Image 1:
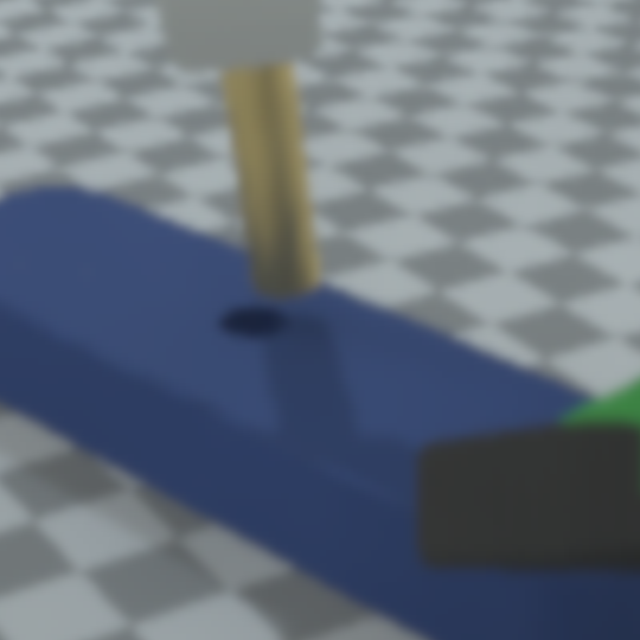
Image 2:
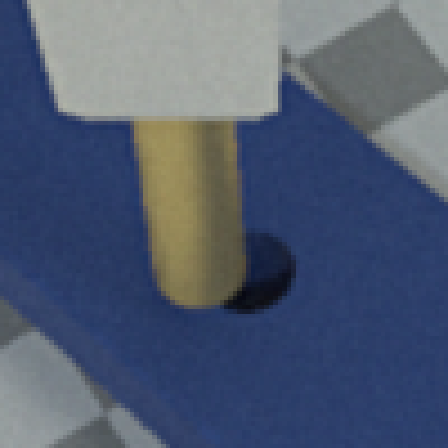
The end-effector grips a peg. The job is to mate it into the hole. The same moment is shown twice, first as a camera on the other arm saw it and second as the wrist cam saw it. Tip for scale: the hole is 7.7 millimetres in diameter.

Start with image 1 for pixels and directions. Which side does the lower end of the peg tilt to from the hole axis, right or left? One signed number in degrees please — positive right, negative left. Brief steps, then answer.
Lower end at (286, 280)
20 mm back along its center line: (263, 111)
If it were straight, that would be at (282, 103)
The difference has a component of 19.4 px left
At about 9.96 px/mm, that's 19.4 / 9.96 = 1.9 mm
Its top leans asin(1.9 / 20) = 5° that way, so its lower end points right
=> +5
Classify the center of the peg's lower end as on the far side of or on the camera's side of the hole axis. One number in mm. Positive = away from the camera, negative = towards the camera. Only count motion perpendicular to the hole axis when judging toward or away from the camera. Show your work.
Image 1: lower end at (286, 280), hole at (255, 321)
Image 2: lower end at (200, 269), hole at (249, 272)
Let g be the gap along the axis, d the offset away from image 1's camera, and s the offset to the right in image 1
s ≈ 3.4 mm
In image 1 it looks 4.2 mm out along the axis: 0.9 g + 0.44 d = 4.2
In image 2 it looks 1.2 mm out along the axis: 0.52 g - 0.83 d + 0.19 s = 1.2
Solving: g = 3.8 mm, d = 1.7 mm
=> +1.7
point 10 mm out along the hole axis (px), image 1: (252, 235)
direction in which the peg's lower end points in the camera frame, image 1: [0.14, 0.75, 0.64]
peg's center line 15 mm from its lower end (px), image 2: (186, 149)
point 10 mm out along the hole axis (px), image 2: (230, 206)
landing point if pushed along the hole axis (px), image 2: (207, 293)
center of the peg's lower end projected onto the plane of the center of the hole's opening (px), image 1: (287, 313)
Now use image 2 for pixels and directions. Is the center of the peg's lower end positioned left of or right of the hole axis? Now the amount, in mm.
left, 3.8 mm
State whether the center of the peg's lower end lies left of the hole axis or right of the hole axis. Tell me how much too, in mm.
left, 3.8 mm
